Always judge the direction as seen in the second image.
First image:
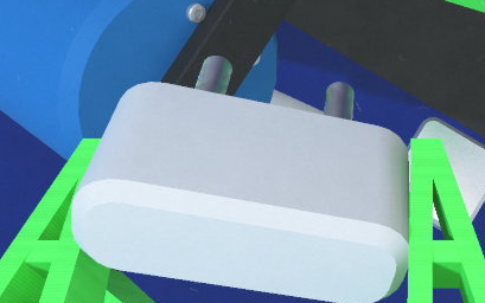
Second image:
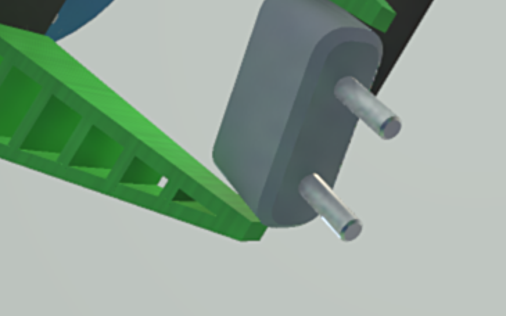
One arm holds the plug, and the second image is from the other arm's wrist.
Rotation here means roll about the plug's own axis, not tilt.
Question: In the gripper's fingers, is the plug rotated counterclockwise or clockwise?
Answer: Counterclockwise
